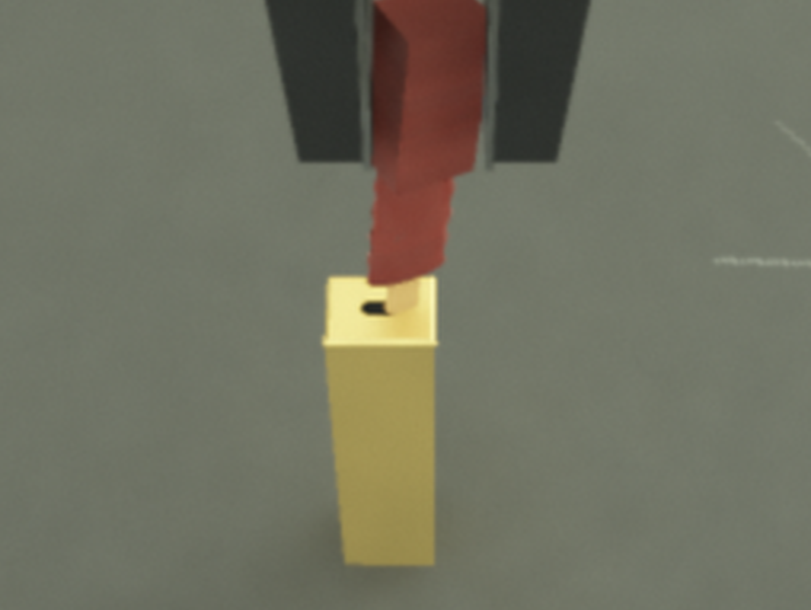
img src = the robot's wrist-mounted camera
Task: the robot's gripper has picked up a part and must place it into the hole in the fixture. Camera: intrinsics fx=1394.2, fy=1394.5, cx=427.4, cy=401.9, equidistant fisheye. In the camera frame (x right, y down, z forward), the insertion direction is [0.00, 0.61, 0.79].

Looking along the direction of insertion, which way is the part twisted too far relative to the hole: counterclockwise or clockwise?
counterclockwise

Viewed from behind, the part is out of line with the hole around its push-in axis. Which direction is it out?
Counterclockwise

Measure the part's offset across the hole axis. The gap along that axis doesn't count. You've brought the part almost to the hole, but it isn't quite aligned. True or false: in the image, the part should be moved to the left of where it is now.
True

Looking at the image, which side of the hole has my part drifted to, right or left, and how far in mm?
Right, 2 mm

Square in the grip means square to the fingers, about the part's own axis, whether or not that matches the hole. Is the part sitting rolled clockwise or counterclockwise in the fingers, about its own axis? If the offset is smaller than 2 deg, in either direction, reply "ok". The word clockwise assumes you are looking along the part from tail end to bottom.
counterclockwise

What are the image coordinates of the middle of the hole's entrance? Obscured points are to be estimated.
(380, 307)

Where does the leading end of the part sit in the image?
(401, 305)

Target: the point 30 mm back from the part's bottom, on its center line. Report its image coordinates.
(429, 59)

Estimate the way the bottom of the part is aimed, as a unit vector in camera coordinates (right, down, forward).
[-0.09, 0.60, 0.79]

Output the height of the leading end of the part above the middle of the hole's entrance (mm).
0 mm

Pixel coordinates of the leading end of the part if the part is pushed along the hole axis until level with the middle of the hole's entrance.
(401, 307)

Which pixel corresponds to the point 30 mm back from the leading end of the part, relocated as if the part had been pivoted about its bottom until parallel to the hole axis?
(396, 58)
